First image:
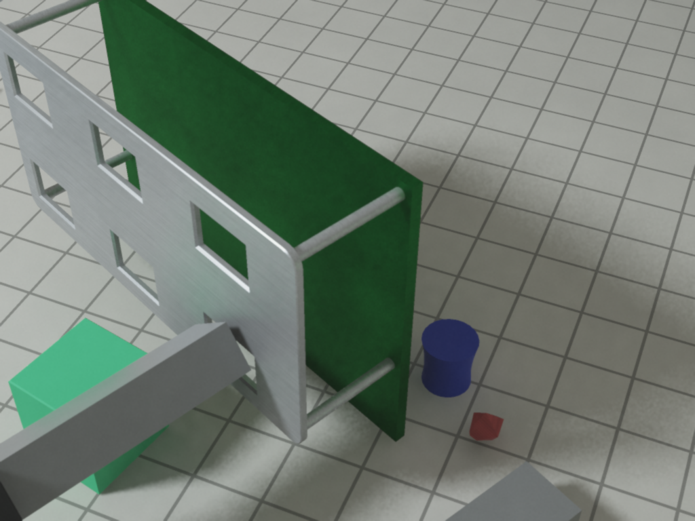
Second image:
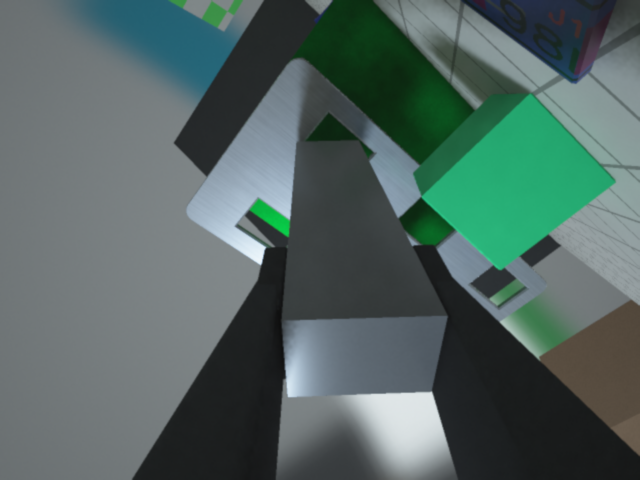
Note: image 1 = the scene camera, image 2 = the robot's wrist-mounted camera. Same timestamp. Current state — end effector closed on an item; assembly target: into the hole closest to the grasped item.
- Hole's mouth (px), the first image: (230, 353)
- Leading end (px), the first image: (222, 346)
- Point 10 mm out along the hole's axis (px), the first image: (209, 366)
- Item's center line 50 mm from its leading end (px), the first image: (109, 418)
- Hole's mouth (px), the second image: (337, 149)
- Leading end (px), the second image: (327, 162)
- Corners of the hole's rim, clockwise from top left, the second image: (328, 112), (374, 153), (346, 183), (300, 146)
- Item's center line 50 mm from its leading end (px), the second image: (335, 204)
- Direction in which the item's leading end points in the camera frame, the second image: [-0.03, -0.50, 0.87]
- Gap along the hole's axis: 3.4 mm
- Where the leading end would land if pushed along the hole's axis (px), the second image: (327, 160)
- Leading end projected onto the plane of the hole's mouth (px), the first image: (230, 342)
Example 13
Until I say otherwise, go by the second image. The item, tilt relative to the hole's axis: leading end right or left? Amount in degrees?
Left, 1°
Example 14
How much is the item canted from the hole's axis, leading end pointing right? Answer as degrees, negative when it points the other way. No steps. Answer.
-1
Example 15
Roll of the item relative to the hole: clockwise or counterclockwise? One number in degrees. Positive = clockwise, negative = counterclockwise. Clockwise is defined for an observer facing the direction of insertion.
-41
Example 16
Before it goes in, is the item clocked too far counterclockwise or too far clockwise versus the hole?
counterclockwise
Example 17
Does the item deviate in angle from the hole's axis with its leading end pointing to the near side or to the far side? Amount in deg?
0°
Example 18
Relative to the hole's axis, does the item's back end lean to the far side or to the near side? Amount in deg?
0°
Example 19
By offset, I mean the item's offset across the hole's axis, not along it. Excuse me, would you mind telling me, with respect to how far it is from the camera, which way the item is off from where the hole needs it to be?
Too far from the camera
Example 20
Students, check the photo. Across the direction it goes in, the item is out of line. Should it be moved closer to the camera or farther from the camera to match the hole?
Closer
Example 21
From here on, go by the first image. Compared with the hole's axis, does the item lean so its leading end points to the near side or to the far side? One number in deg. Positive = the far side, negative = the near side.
-1
